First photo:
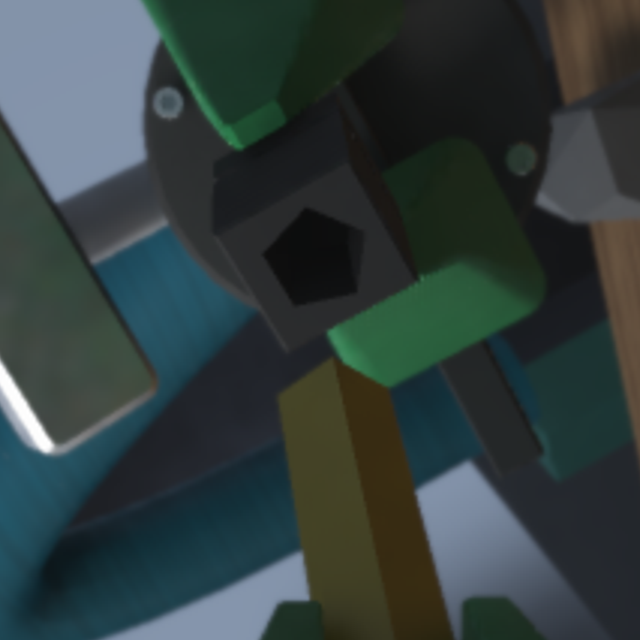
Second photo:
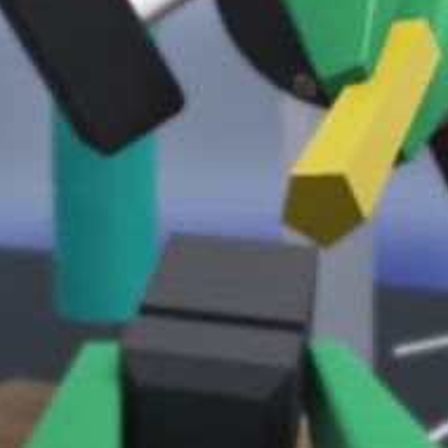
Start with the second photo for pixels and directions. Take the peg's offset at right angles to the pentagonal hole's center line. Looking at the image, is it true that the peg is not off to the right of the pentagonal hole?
No

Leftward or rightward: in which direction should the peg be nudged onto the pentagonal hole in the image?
Leftward

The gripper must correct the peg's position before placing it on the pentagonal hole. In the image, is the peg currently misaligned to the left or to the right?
To the right

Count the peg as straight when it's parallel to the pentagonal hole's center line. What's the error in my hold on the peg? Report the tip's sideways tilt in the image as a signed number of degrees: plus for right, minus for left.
-7°

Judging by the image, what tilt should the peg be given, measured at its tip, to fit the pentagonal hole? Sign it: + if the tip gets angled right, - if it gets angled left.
7°

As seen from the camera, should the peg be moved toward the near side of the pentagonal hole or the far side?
far

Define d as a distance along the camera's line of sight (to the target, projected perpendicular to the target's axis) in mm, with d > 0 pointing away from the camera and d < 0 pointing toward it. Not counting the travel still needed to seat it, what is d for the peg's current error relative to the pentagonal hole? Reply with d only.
-4

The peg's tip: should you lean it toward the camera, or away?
toward

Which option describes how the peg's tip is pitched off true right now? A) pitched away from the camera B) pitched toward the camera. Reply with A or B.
A

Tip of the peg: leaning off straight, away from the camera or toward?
Away
